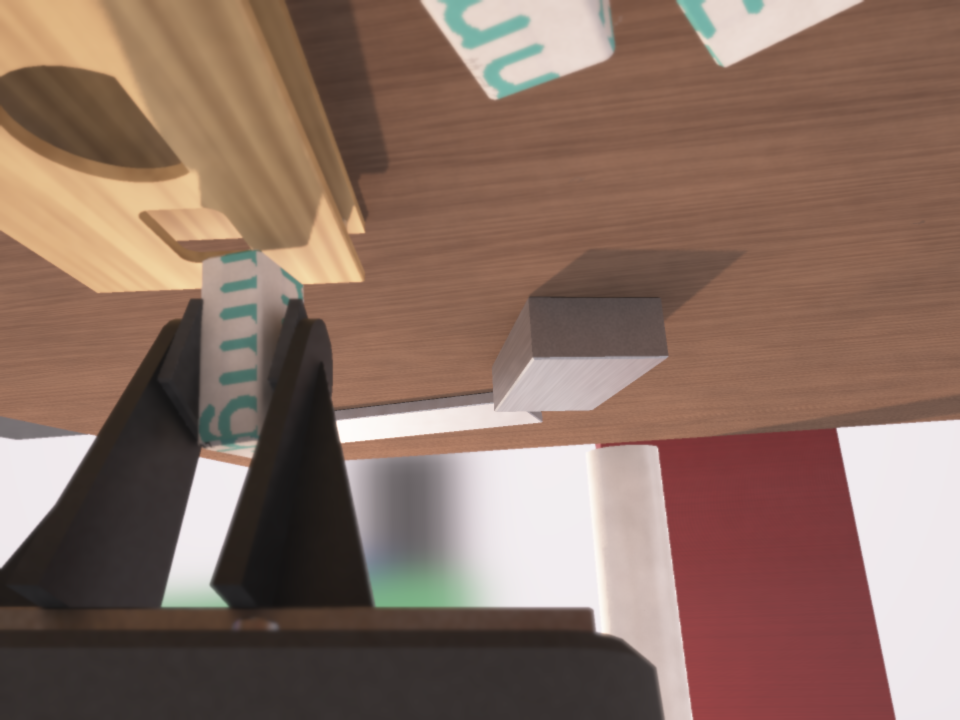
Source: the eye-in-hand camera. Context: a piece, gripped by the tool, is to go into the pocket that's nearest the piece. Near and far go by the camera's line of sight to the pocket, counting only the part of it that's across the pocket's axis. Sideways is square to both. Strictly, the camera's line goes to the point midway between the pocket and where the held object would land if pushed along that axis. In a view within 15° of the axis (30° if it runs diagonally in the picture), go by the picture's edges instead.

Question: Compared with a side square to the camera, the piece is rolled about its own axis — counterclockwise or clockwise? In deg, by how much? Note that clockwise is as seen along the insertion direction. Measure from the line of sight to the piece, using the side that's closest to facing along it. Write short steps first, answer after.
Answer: Across its tip, its midline runs from (231,275) to (280,266)
Square to the camera, that would run from (226,270) to (284,272)
So it's rolled about 30° counterclockwise
Answer: Counterclockwise, 30°

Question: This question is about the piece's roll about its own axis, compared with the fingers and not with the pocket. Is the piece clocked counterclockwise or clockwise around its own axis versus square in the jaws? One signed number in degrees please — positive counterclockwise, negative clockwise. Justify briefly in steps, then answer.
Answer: Across its tip, its midline runs from (231,275) to (280,266)
Square in the fingers, that would run from (228,273) to (282,268)
So it's rolled about 11° counterclockwise
Answer: +11

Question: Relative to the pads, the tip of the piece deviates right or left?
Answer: Left

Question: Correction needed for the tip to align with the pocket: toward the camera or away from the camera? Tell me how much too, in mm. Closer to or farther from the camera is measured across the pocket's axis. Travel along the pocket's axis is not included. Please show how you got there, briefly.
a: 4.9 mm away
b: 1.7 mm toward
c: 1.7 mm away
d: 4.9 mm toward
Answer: Tip at (255,271), pocket at (201,238)
Gap along the axis ≈ 4.9 mm
Pushed straight in, it lands at (257,248)
Its miss has a component of 3.8 px away from the camera
Scale that way ≈ 2.22 px/mm
Offset = 3.8 / 2.22 = 1.7 mm
Answer: b

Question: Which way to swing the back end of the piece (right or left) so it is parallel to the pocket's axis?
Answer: Left

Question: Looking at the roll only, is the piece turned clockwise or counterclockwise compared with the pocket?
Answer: Counterclockwise
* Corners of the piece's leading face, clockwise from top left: (204,258), (257,248), (301,282), (254,291)
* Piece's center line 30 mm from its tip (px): (256,420)
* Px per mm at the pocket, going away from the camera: 2.3
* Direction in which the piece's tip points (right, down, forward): [-0.10, -0.96, 0.27]
